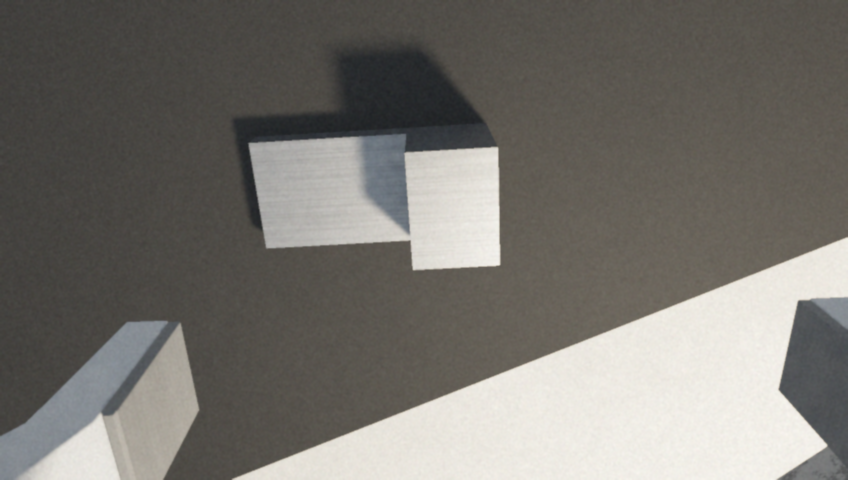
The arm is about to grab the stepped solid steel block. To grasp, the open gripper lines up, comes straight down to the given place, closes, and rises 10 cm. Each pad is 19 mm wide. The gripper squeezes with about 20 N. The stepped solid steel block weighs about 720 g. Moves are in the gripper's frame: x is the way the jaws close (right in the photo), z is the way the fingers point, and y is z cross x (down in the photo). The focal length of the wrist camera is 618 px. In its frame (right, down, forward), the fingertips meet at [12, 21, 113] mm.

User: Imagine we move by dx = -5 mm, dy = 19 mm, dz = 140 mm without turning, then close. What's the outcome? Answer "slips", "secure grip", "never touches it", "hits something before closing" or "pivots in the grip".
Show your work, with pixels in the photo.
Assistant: Open fingertips: [303, 209] and [573, 199]
Their height above the table: 16 mm
Way in: clear.
The fingers overlap it by 25 mm from their tips.
Width at the pads: 32 mm
Once gripped, the pads press on it head-on.
Weight: about 720 g
Center of mass: [409, 191], 18 mm horizontally from the middle of where it's gripped
The pads can hold that.
Answer: secure grip

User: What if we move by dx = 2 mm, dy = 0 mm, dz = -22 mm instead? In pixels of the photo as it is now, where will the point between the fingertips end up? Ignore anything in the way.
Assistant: [515, 437]

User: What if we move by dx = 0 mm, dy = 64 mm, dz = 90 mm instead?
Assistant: [460, 368]

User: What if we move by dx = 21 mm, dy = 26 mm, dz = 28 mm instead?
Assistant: [561, 379]

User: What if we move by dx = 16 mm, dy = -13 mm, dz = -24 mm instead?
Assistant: [617, 371]

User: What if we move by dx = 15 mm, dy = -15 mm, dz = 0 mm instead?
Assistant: [574, 277]

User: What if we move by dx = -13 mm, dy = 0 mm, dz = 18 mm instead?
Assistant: [416, 310]

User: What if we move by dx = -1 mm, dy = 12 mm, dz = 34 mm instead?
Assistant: [470, 320]
